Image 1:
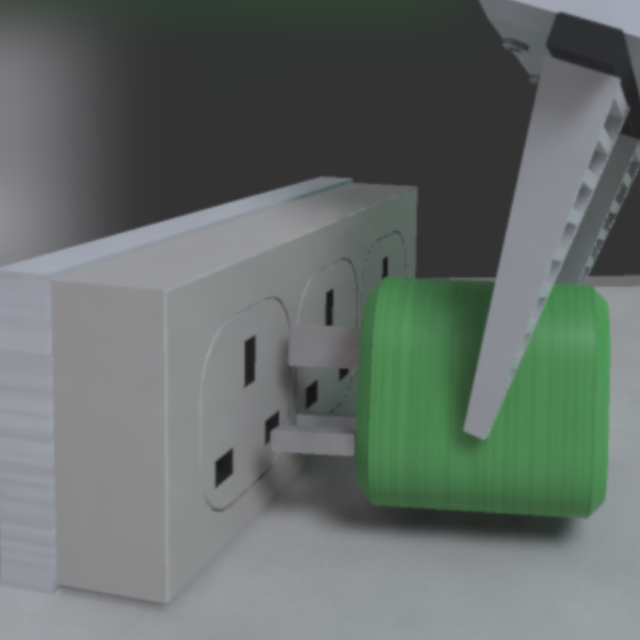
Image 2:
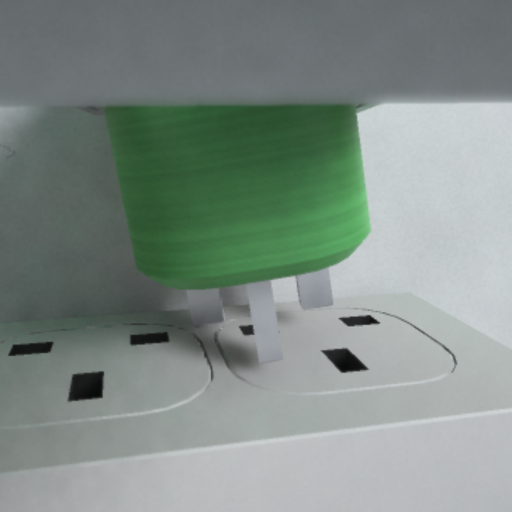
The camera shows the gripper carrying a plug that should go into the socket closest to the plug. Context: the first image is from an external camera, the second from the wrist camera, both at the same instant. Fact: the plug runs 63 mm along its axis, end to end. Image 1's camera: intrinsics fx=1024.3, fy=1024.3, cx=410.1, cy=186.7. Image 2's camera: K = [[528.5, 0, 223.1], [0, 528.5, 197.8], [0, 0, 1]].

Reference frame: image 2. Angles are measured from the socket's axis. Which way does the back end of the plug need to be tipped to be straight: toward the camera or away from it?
The back end needs to be tipped away from the camera.

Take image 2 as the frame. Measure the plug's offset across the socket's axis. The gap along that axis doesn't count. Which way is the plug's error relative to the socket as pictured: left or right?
Left

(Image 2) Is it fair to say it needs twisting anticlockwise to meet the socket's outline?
Yes

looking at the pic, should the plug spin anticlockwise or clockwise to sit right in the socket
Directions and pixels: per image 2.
anticlockwise

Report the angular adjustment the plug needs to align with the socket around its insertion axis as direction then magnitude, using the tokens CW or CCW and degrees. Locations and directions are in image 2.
CCW 12

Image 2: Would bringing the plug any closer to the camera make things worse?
Yes

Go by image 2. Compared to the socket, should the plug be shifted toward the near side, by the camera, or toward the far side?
Toward the far side, 4 mm.

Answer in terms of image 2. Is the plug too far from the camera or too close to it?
Too close to the camera, by 4 mm.

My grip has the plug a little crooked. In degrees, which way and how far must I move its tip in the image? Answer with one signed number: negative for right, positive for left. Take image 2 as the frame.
9°

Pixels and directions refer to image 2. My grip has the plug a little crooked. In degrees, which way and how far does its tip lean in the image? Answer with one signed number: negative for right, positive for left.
-9°
